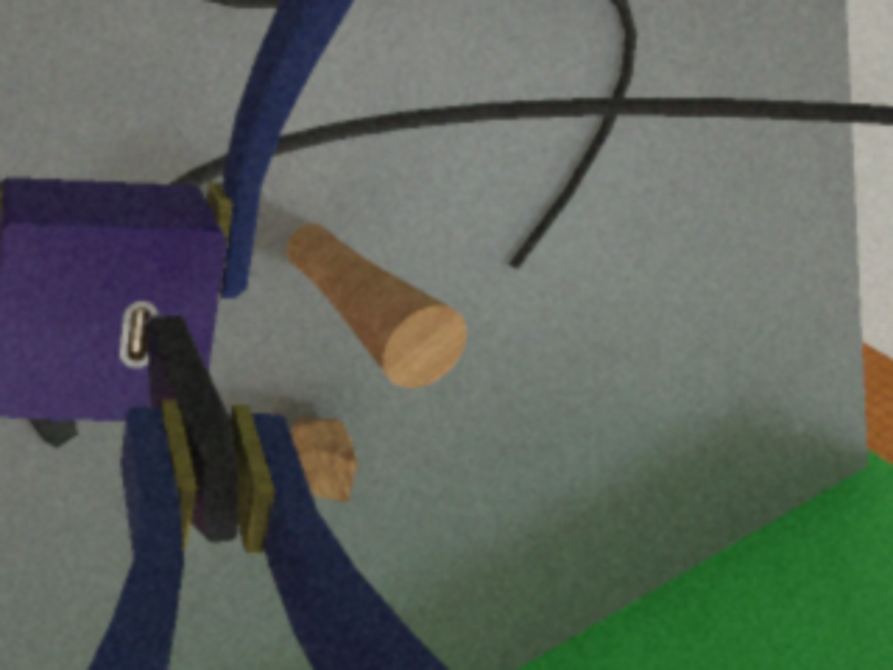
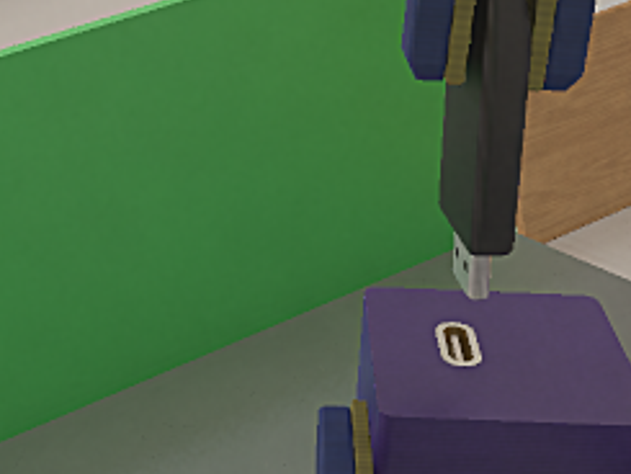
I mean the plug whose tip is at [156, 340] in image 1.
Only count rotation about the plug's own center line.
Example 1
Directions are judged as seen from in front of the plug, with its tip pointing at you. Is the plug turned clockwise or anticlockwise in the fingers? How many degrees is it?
Clockwise, 8.3°
